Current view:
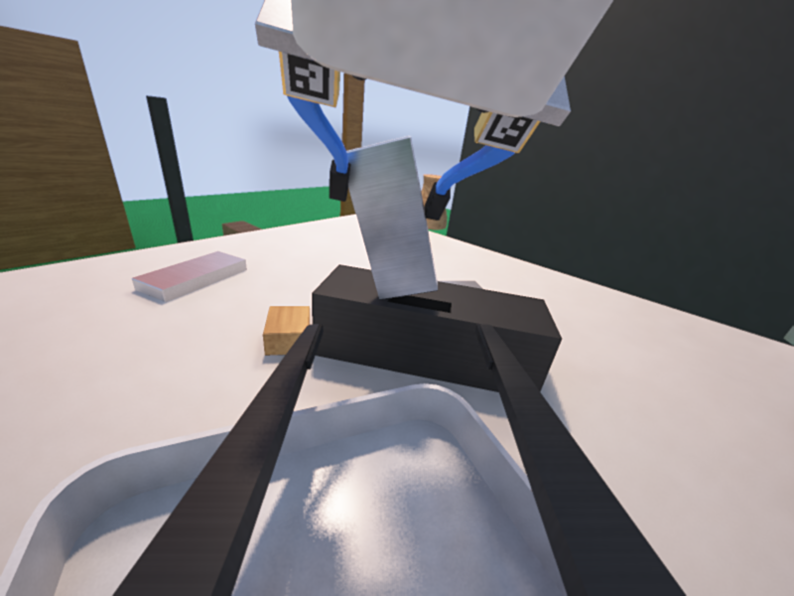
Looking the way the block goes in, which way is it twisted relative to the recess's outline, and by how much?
Counterclockwise, 4°

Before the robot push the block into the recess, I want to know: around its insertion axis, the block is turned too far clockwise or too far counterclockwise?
Too far counterclockwise

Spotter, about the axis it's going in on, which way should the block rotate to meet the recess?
Clockwise

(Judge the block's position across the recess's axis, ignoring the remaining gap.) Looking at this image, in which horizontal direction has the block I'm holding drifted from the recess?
To the left.

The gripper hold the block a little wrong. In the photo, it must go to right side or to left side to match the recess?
Right side

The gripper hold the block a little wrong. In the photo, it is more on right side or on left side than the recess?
Left side

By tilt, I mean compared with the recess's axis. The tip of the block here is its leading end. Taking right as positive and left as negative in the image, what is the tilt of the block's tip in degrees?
19°

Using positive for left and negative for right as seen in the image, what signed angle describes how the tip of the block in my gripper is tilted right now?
-19°

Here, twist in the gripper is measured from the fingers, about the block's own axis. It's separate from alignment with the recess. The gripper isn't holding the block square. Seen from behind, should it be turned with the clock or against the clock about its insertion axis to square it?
It should be turned against the clock.
